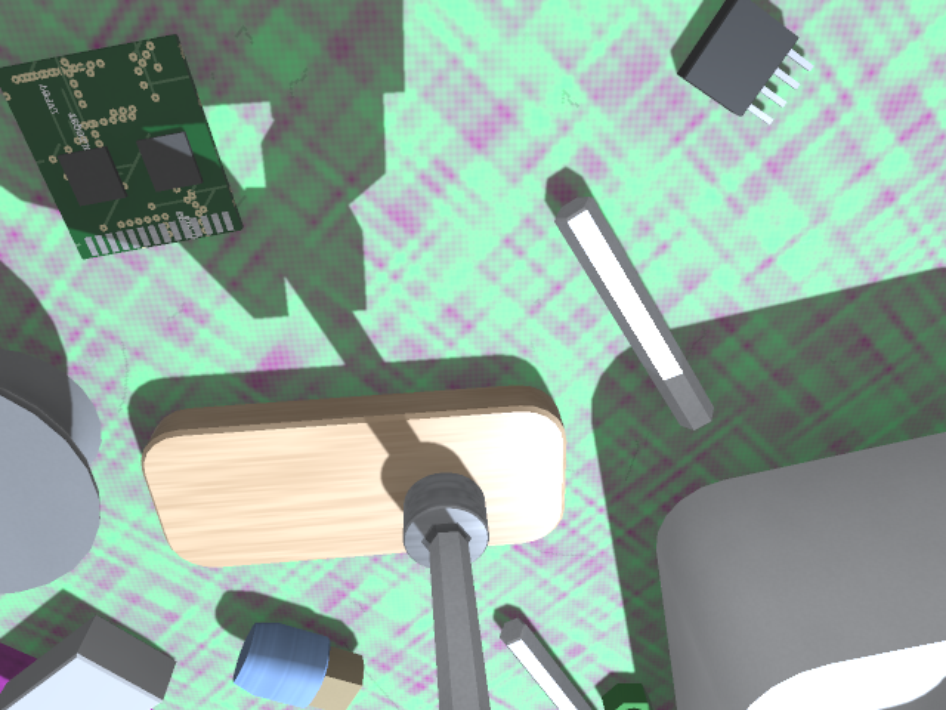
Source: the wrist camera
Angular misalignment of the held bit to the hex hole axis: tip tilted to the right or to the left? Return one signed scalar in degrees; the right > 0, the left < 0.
-2.0

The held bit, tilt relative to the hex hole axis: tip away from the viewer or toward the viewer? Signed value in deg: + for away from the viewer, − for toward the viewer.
+0.1
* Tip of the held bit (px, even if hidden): [448, 543]
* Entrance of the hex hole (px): [446, 540]
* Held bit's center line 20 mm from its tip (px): [456, 620]
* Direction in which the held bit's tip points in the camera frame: [-0.10, -0.48, 0.87]
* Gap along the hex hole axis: 0.3 mm
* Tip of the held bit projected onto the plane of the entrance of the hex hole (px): [448, 542]
